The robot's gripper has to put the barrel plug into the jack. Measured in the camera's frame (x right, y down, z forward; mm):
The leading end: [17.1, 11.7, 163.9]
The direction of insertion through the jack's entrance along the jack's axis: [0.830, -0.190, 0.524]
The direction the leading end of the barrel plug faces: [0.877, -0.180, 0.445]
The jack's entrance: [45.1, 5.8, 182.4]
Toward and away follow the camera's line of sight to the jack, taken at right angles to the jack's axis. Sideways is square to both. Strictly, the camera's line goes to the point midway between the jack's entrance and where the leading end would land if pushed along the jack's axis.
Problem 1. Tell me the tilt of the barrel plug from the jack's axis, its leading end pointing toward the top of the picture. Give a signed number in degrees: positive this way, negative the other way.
-2
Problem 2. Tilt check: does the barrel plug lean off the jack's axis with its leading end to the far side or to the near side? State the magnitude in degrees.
5° to the near side
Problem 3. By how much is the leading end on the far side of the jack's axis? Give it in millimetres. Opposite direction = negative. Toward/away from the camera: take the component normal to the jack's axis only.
-0.9
